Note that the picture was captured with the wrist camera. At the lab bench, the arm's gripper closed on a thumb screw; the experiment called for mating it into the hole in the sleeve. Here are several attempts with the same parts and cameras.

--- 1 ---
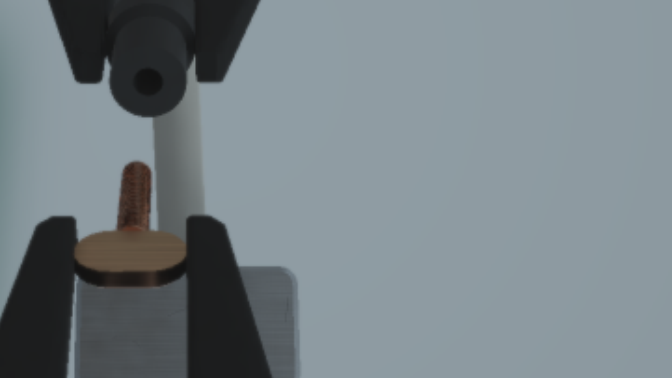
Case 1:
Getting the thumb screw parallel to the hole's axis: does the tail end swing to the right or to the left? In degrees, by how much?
0.0°

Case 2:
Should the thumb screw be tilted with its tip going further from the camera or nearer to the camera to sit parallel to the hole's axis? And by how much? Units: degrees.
0.0°

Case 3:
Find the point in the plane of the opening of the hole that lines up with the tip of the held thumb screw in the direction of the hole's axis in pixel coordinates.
(143, 88)

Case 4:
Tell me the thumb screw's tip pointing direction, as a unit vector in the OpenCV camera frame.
[-0.02, -0.38, 0.93]

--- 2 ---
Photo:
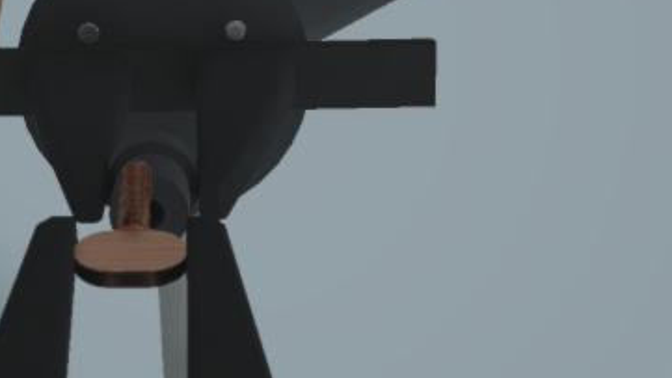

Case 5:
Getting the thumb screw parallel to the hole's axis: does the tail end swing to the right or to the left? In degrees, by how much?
1.7° left

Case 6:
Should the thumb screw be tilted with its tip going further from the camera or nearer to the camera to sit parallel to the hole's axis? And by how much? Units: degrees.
12.2° further

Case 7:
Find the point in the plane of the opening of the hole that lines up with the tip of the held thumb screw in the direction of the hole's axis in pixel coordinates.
(141, 142)

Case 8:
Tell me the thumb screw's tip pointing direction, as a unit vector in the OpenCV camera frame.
[-0.02, -0.38, 0.93]

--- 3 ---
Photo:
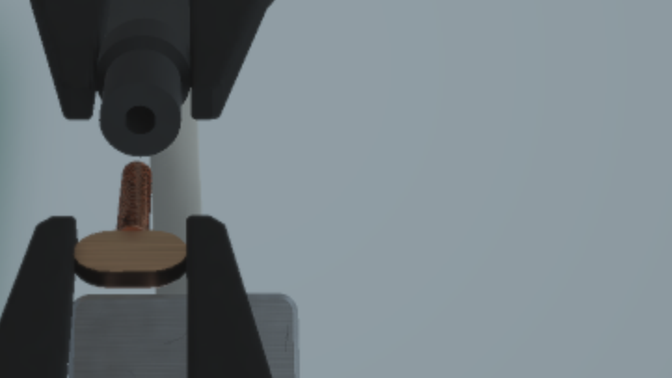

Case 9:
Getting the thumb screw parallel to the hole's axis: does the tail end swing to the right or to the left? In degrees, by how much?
0.0°

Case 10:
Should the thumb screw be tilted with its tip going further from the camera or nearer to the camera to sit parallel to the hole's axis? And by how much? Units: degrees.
0.0°

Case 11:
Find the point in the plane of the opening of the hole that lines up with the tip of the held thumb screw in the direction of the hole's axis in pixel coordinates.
(141, 119)

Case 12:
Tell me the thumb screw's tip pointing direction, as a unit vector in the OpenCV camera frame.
[-0.02, -0.38, 0.93]

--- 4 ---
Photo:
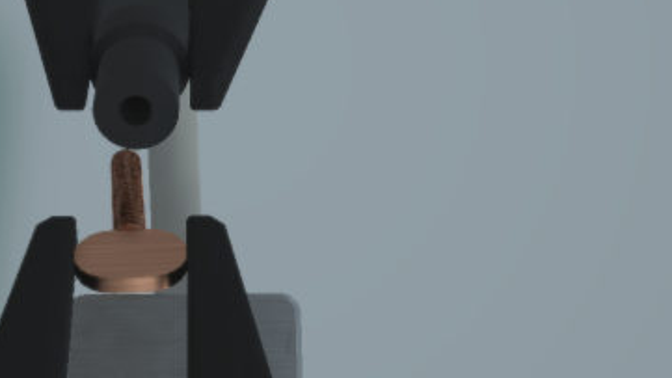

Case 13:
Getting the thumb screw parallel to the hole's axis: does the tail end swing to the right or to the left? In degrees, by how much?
4.4° left

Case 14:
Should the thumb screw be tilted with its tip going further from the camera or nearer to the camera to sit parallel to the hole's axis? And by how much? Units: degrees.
5.6° further

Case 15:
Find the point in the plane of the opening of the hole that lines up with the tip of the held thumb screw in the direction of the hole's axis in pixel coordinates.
(128, 133)

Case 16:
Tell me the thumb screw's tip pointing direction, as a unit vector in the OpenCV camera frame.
[-0.08, -0.47, 0.88]

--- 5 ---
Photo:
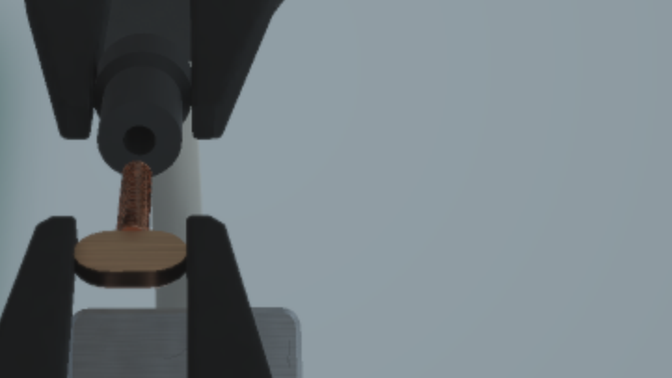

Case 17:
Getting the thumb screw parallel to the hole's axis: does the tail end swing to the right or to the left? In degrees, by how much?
0.0°

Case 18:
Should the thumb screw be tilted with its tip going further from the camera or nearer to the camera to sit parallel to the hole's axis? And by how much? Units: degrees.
0.0°

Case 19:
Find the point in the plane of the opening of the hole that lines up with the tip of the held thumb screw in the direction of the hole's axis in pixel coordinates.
(139, 140)

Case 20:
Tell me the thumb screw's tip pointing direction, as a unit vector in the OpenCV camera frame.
[-0.02, -0.38, 0.93]

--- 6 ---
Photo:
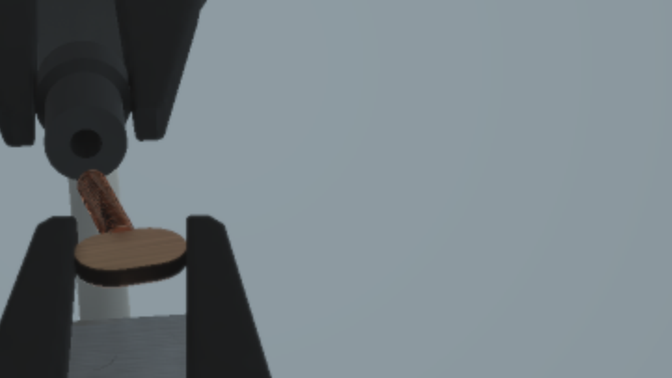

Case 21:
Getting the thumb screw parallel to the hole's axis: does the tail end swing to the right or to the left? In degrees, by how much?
10.7° left

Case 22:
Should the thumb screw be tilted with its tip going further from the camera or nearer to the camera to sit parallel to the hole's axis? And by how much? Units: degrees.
1.7° nearer

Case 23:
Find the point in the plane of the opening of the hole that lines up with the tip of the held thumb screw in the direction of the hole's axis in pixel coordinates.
(88, 137)

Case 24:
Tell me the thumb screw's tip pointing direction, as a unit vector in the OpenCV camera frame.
[-0.30, -0.31, 0.90]

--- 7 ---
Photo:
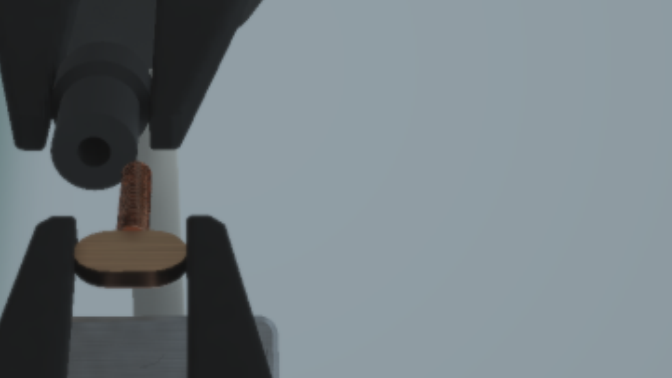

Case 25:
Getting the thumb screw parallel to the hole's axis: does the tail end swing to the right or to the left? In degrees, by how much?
0.0°

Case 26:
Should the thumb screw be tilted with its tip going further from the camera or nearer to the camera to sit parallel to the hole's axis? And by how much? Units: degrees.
0.0°

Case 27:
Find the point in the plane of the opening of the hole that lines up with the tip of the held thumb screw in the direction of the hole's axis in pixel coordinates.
(138, 152)

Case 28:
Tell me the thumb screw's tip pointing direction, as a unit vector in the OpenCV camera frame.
[-0.02, -0.38, 0.93]

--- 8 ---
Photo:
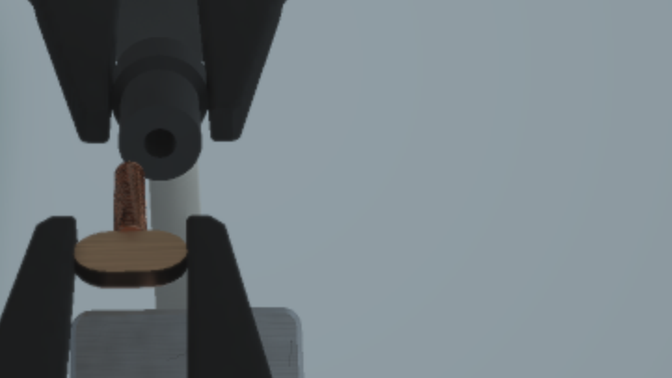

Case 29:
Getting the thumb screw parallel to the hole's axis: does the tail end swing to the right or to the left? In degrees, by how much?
1.5° left

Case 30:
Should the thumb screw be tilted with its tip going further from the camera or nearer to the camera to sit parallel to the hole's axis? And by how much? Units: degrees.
0.1° nearer

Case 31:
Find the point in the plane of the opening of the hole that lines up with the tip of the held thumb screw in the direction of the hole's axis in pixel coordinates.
(130, 136)

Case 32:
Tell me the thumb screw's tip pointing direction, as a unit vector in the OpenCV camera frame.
[-0.06, -0.38, 0.92]
